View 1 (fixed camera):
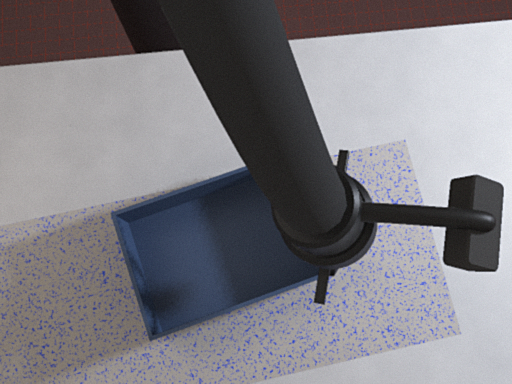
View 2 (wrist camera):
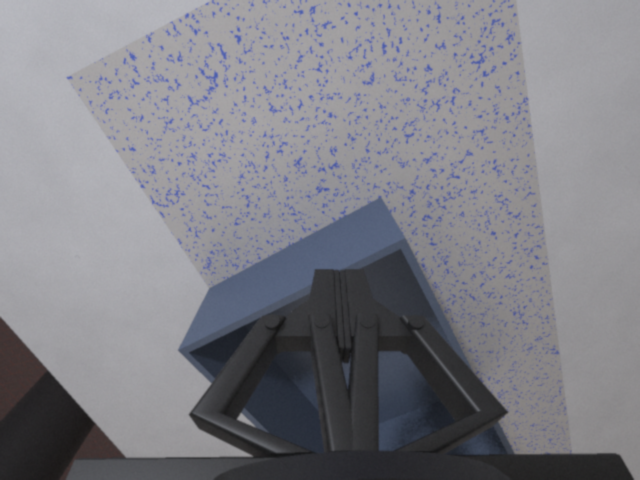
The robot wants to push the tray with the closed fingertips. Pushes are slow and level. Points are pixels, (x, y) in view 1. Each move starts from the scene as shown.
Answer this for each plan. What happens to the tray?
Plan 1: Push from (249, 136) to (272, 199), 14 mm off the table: It slides, and turns clockwise by about 25° (seen from above).
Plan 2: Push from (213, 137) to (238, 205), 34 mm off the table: It slides, and turns clockwise by about 10° (seen from above).
